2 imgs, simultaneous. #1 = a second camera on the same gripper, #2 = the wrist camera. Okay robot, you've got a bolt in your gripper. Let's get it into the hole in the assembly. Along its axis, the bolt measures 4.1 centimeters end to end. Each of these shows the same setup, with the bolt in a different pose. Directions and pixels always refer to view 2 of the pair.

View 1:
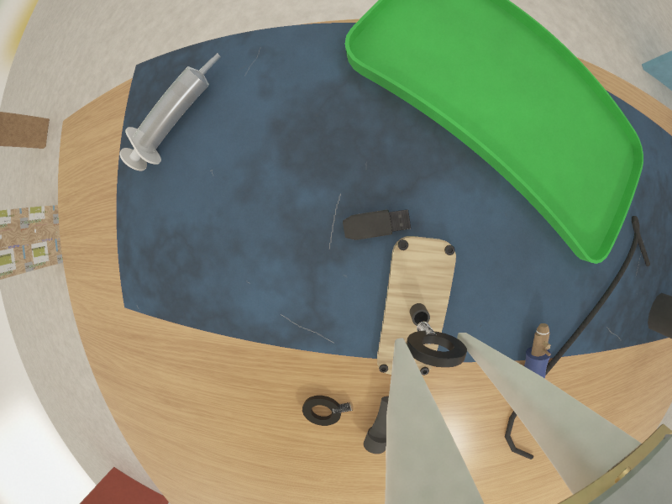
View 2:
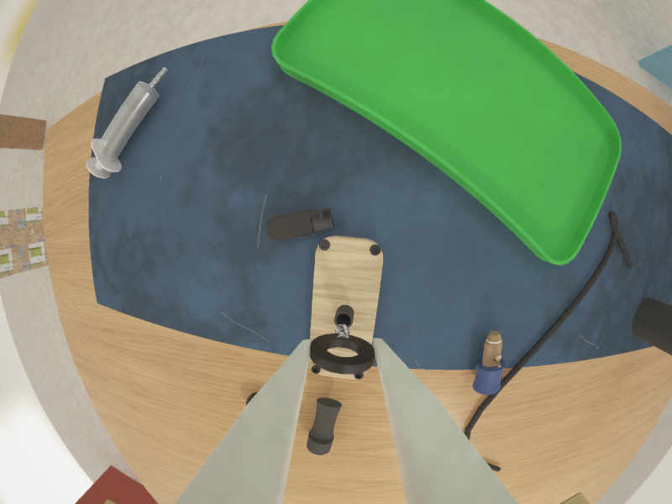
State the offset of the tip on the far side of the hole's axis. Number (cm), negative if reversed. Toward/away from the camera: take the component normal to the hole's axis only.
0.26
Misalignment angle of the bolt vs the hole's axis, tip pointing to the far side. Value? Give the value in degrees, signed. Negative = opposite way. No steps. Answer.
1.9
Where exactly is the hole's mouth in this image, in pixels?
(343, 320)
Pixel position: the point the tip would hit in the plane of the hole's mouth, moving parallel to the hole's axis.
(343, 324)

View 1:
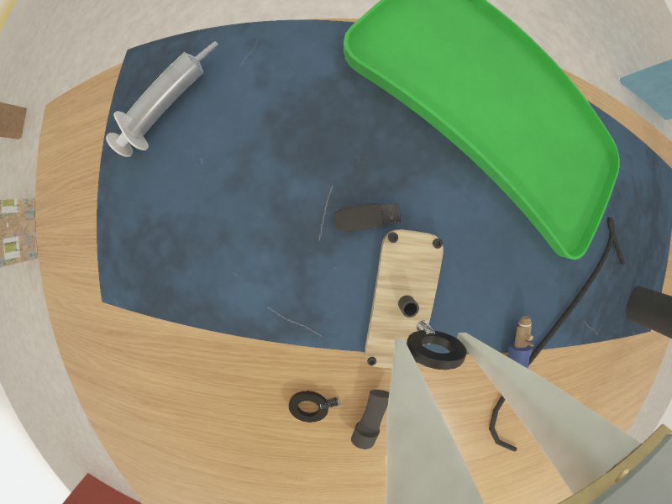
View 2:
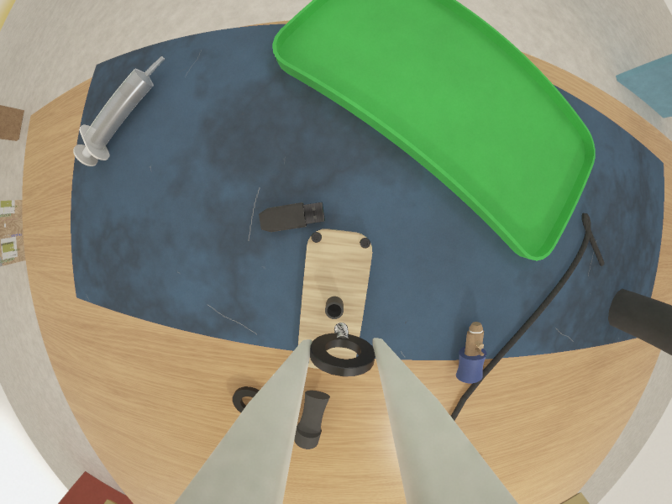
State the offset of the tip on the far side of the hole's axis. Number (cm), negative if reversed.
0.54
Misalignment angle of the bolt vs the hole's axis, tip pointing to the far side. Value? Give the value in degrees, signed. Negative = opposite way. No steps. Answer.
-3.5
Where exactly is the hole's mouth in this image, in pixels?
(334, 310)
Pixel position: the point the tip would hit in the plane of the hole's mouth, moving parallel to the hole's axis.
(340, 319)

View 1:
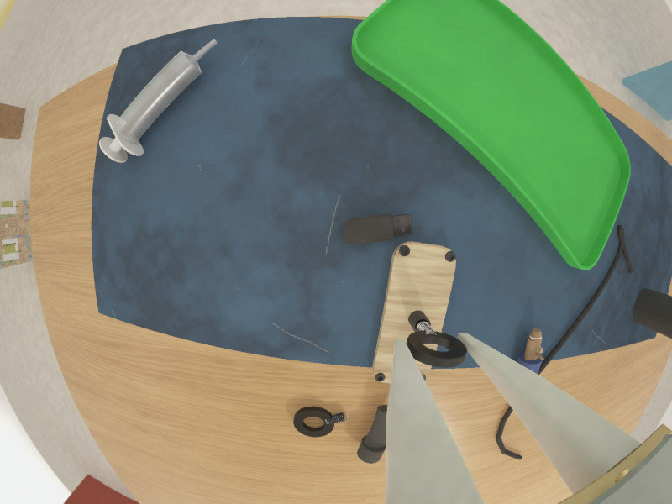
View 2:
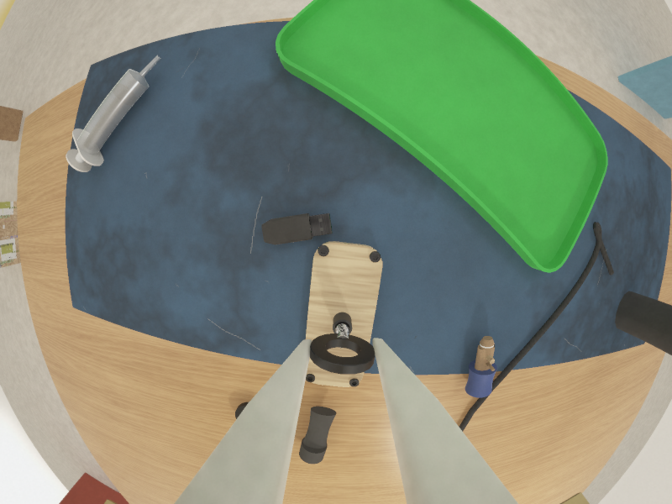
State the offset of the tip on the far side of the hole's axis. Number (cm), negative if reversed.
-0.02
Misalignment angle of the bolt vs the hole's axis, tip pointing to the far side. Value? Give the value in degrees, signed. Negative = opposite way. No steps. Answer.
-0.2
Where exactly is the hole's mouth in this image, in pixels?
(342, 328)
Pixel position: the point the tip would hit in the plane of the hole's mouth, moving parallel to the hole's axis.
(342, 328)

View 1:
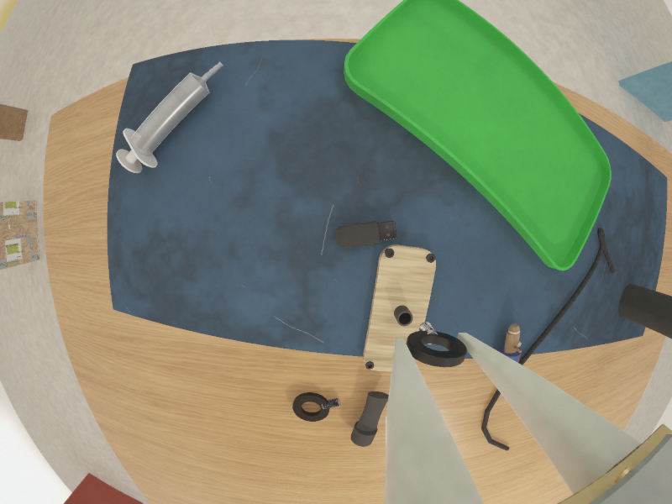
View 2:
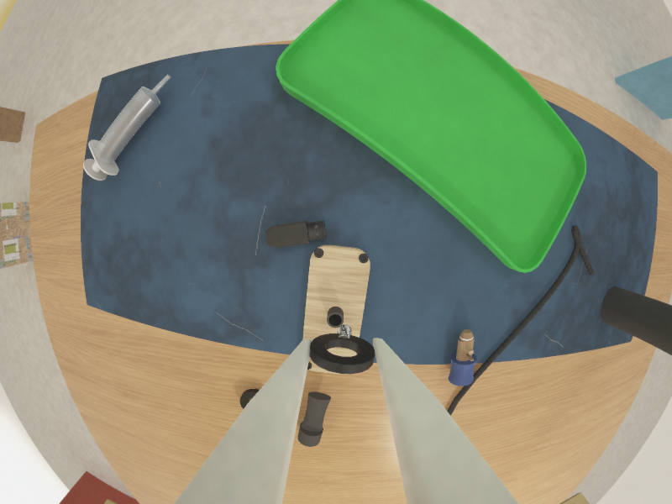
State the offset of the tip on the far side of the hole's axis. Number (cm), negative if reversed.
-0.51
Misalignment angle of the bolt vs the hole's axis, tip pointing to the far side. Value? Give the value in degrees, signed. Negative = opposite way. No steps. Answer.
0.6
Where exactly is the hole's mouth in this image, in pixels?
(335, 320)
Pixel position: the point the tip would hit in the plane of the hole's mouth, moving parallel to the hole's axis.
(344, 313)
